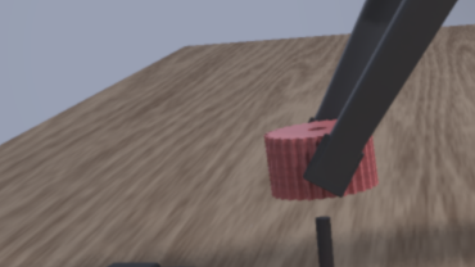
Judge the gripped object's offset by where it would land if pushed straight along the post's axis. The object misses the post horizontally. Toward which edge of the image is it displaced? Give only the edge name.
right
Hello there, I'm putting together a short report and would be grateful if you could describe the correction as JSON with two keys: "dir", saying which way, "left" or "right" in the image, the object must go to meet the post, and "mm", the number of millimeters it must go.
{"dir": "left", "mm": 1.8}
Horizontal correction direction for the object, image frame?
left
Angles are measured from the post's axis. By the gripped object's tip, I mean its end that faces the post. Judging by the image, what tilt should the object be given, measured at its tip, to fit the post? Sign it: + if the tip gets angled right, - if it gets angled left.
-2.8°
